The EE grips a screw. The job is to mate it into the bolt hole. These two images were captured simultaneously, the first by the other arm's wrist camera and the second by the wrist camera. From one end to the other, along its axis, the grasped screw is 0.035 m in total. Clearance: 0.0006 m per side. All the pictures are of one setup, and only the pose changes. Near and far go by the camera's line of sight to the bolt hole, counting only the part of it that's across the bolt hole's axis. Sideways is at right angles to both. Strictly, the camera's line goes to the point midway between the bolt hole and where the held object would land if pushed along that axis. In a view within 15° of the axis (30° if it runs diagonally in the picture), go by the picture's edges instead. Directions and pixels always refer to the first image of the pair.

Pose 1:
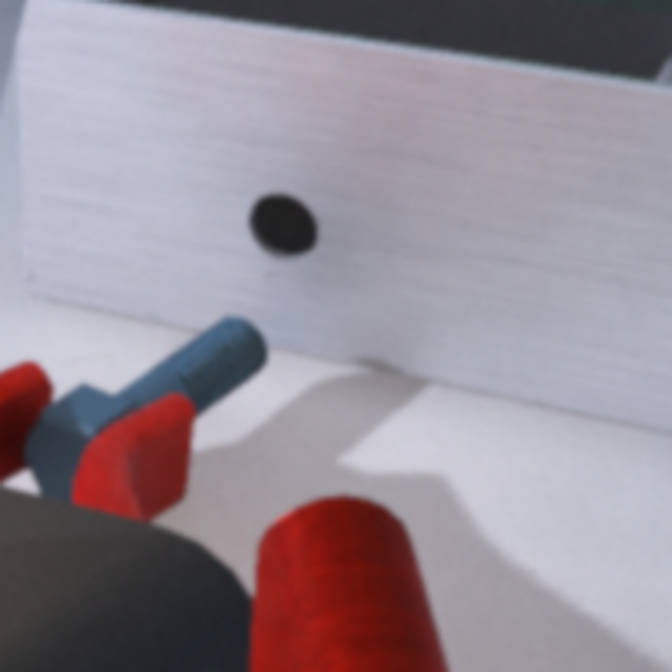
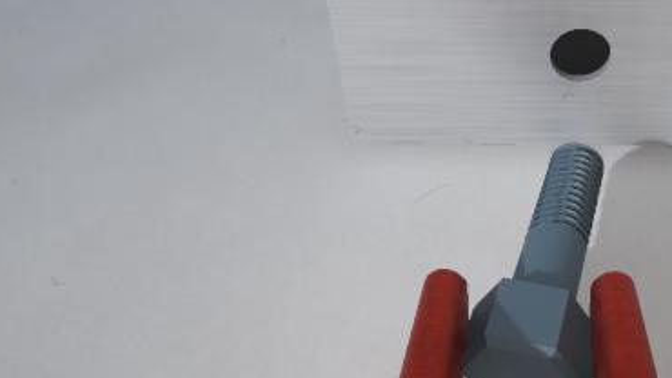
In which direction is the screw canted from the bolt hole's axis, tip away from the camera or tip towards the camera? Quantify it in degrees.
Towards, 6.9°
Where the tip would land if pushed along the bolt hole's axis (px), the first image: x=278, y=299
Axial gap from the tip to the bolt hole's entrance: 12.5 mm

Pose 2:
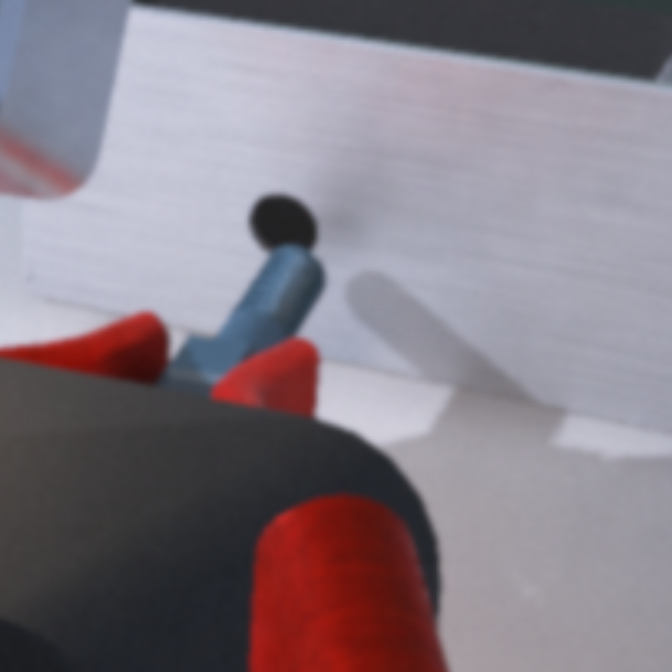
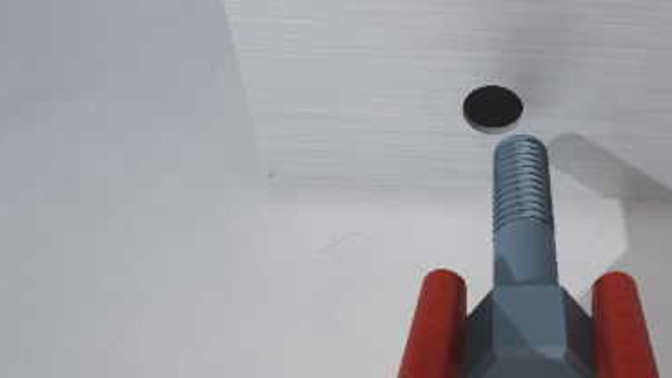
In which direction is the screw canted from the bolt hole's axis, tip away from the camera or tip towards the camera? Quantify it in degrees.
Towards, 0.3°
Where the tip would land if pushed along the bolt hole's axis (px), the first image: x=315, y=249
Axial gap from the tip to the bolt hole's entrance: 6.9 mm

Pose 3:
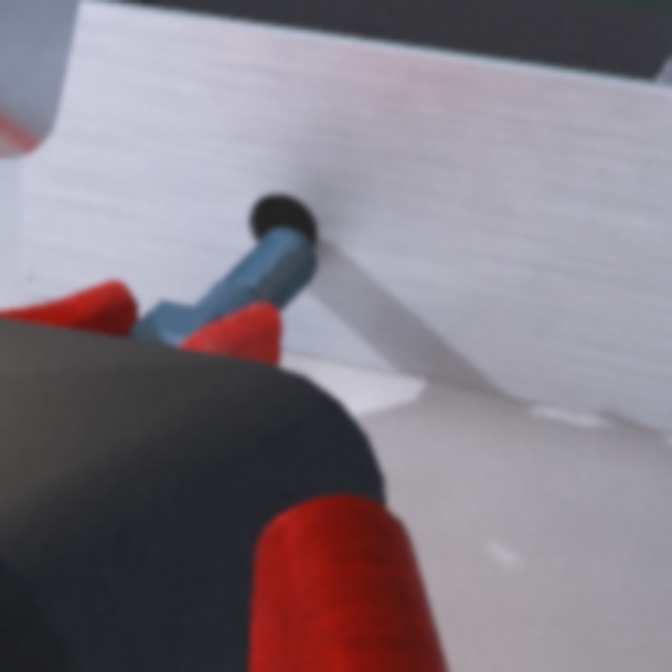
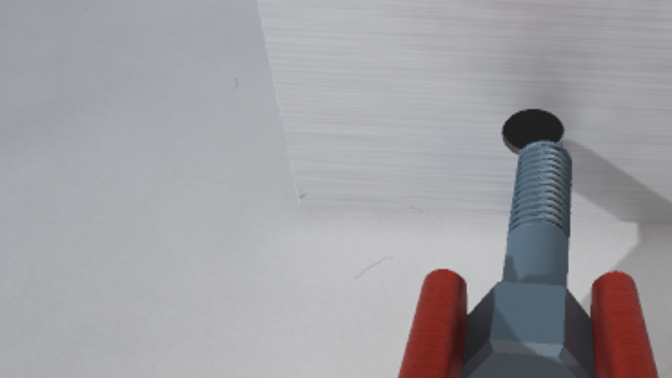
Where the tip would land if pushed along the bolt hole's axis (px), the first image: x=297, y=247
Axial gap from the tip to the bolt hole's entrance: 2.8 mm

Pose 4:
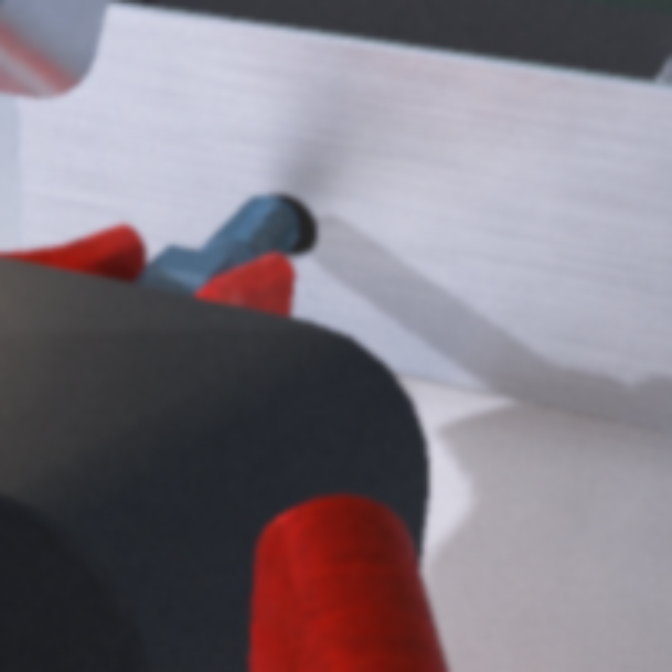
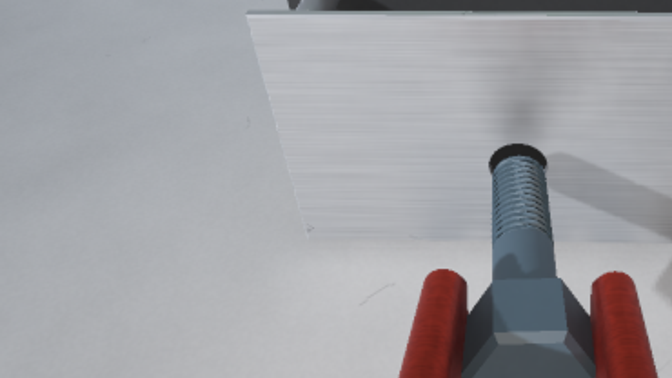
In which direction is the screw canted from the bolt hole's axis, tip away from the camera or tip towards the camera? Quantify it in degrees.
Away, 7.2°
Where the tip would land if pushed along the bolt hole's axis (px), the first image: x=285, y=204
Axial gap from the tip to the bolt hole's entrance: 5.9 mm

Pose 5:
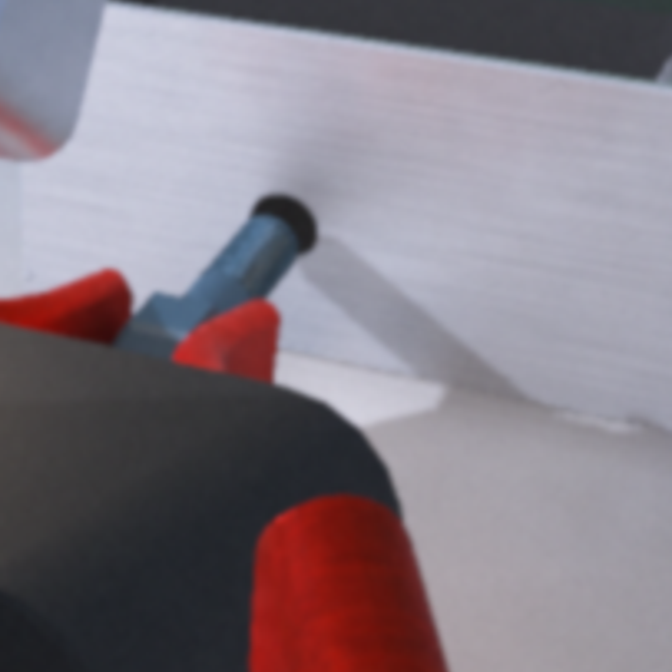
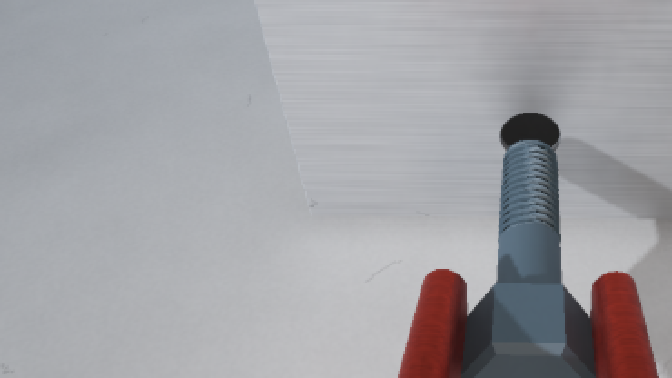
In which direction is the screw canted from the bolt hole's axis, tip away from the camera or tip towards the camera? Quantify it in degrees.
0.0°
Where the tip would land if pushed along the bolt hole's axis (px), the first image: x=283, y=226
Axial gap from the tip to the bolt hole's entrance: 5.2 mm

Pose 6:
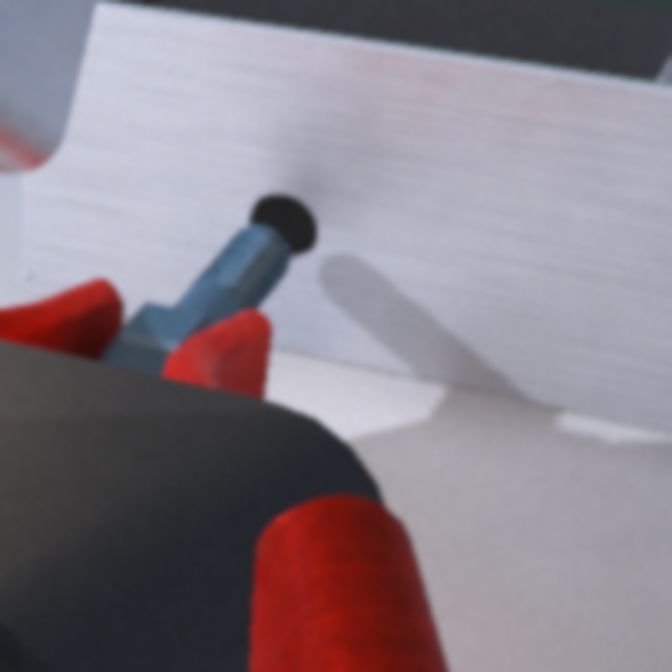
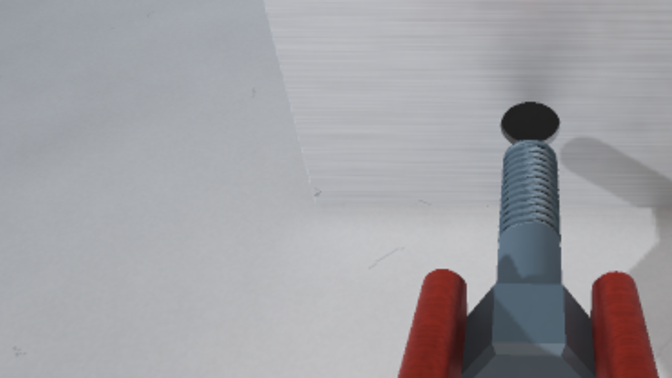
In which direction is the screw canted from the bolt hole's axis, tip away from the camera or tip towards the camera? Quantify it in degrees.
Away, 0.1°
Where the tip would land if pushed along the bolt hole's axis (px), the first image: x=283, y=226
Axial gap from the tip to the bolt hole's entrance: 7.8 mm
